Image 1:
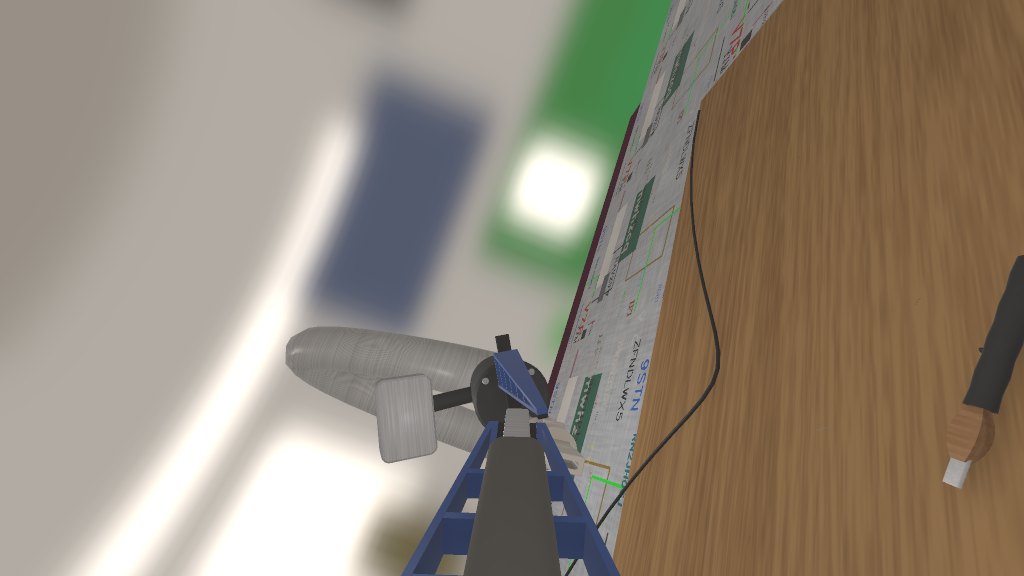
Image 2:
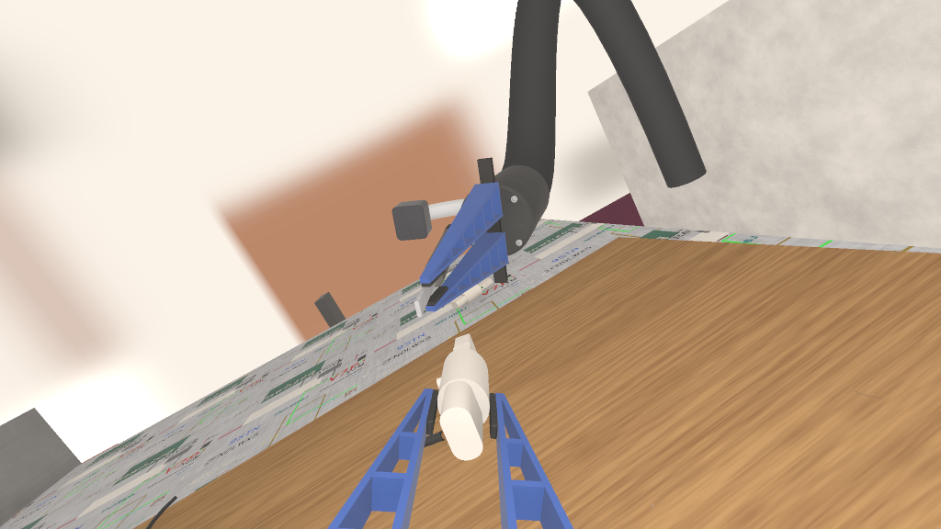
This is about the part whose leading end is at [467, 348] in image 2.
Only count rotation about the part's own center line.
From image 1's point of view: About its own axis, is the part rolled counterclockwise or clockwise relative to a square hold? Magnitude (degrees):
clockwise, 24.1 degrees
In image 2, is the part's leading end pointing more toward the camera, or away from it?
away
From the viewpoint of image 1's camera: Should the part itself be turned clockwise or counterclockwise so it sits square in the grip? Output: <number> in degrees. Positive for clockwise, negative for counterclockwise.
-24.1
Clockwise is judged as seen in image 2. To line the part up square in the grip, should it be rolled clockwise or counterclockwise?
clockwise
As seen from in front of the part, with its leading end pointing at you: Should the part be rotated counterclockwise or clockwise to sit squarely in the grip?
counterclockwise
